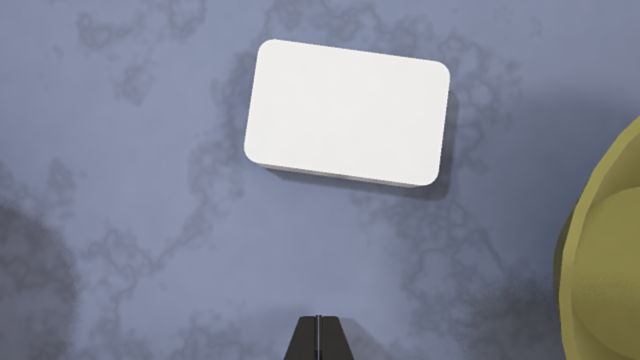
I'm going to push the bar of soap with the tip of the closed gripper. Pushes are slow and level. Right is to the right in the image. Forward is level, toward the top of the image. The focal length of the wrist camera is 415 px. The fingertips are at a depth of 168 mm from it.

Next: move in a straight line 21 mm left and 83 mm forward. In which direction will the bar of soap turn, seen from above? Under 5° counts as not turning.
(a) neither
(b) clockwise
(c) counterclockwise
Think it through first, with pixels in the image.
The push goes from (318, 321) to (267, 118).
In the image, it goes mostly up.
The center of mass is at (345, 117).
The push's line passes left of the center of mass.
Pushing up, left of the center of mass, turns it clockwise.
Answer: b
